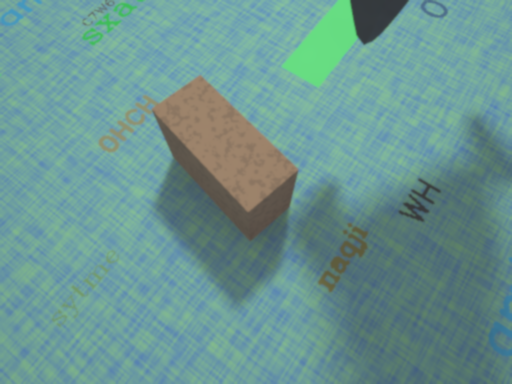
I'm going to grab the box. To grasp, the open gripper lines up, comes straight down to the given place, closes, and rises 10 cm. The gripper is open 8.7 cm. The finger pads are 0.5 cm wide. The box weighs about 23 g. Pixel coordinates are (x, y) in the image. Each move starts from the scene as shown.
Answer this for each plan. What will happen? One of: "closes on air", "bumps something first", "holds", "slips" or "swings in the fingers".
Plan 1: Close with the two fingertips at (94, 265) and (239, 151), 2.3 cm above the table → bumps something first
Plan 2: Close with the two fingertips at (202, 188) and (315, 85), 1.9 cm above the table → holds
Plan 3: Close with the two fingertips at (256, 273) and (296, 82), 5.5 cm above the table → closes on air
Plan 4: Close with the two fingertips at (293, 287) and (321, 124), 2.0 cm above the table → slips
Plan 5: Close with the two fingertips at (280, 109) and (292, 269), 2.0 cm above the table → slips
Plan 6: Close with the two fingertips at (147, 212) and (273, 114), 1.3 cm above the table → holds
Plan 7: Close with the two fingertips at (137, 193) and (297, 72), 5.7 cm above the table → closes on air
